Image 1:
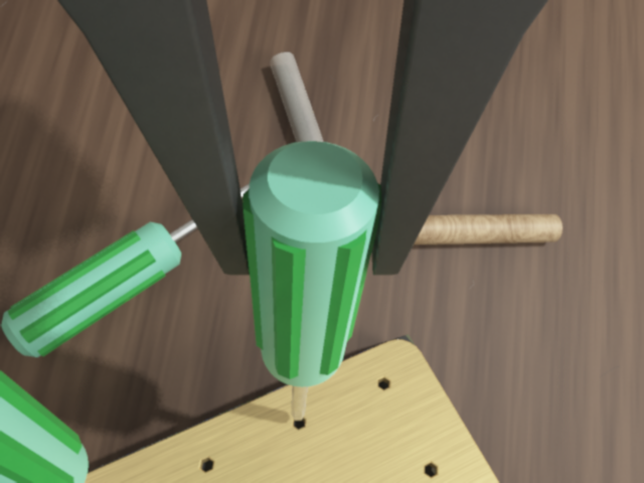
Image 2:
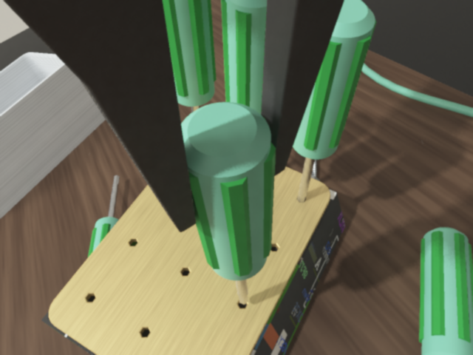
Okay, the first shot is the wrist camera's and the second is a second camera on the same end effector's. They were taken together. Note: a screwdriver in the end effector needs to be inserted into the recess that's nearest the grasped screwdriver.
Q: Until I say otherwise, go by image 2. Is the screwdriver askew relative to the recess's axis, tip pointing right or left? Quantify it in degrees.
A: 2.3 degrees right

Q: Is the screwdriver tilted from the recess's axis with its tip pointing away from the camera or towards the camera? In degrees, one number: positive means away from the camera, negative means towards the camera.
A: 1.1

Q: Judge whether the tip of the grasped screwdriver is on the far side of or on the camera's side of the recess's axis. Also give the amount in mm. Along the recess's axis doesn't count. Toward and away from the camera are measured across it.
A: 0.3 mm to the camera's side
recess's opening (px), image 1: (299, 422)
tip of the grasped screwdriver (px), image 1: (297, 414)
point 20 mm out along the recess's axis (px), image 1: (297, 402)
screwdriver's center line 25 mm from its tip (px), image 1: (299, 388)
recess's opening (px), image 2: (242, 303)
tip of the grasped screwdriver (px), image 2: (243, 299)
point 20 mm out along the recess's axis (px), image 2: (242, 289)
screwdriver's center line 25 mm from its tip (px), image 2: (241, 281)
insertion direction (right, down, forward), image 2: [0.01, 0.56, 0.83]
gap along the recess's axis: 6.8 mm
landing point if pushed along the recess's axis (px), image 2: (243, 304)
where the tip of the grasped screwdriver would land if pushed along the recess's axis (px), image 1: (298, 420)

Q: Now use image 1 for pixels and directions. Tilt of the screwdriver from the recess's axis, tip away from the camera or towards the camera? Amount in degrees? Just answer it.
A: 0.6 degrees away

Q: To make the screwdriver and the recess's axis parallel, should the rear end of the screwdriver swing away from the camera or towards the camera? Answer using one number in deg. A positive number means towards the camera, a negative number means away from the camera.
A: -0.6
